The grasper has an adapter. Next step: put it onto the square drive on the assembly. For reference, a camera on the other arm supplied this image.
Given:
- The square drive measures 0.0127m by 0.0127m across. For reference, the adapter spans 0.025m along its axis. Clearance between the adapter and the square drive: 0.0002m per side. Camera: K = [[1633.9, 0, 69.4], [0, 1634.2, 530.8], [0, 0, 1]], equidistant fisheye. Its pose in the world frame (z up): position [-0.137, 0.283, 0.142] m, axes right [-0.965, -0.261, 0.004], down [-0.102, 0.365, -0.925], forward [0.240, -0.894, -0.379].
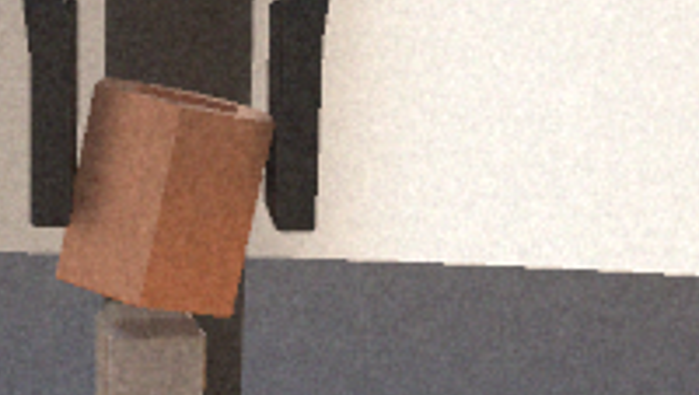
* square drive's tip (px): (150, 310)
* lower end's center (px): (146, 288)
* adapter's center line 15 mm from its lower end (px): (171, 175)
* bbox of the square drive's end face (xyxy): [105, 299, 196, 321]
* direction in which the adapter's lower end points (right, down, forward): [-0.19, 0.92, 0.35]
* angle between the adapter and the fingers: 11°
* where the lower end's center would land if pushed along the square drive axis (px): (146, 314)
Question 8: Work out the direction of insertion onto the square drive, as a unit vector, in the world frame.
[0.00, 0.00, -1.00]
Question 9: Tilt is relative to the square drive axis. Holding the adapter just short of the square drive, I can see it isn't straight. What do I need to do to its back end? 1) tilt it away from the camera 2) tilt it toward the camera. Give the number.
2
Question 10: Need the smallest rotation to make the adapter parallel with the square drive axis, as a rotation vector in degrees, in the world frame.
[-4, 10, 0]
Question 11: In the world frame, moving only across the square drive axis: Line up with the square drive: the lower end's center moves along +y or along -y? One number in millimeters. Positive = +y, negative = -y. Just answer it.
-2
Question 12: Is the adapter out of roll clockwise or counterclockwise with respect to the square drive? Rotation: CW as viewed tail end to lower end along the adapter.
clockwise
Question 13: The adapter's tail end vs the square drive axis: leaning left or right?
right
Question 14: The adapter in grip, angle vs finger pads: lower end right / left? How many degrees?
11° left
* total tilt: 11°
